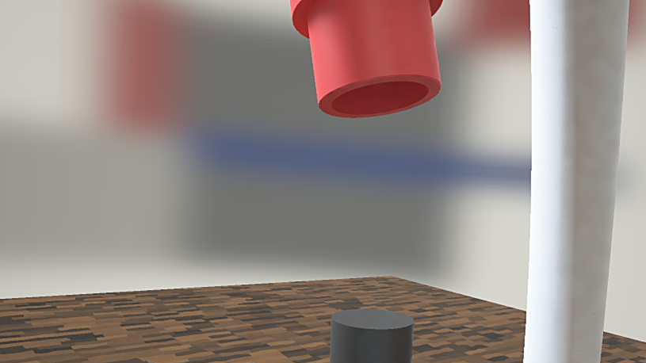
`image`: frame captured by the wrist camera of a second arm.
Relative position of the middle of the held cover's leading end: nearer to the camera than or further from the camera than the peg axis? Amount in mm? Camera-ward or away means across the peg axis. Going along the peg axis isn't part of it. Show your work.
Leading end at [379, 99], peg at [372, 318]
Gap along the axis ≈ 47.9 mm
Pushed straight on, it lands at [369, 326]
Its miss has a component of 8.3 px nearer to the camera
Scale that way ≈ 1.13 px/mm
Offset = 8.3 / 1.13 = 7.3 mm
=> 7.3 mm nearer
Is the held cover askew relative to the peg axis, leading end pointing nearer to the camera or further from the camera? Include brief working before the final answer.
If it were straight, the held cover would be seen about 99° from end-on
It's seen about 107° from end-on
Its rear end leans 107 - 99 = 8° further from the camera, so its leading end points nearer to the camera
=> Nearer
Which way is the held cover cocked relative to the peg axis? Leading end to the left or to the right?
Right
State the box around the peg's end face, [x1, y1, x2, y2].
[331, 308, 413, 329]
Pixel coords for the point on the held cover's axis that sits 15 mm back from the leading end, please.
[369, 29]
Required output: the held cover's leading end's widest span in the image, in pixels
125
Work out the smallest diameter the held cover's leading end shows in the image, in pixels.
37
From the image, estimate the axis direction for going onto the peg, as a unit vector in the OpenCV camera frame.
[-0.04, 1.00, 0.08]
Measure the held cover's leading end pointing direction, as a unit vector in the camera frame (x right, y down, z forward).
[0.13, 0.99, -0.07]
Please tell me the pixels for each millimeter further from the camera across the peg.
1.1
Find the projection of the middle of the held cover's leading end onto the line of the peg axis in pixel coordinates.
[381, 104]
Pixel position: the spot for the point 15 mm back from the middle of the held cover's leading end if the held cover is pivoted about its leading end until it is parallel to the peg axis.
[382, 25]
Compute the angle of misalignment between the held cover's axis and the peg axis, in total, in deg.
13
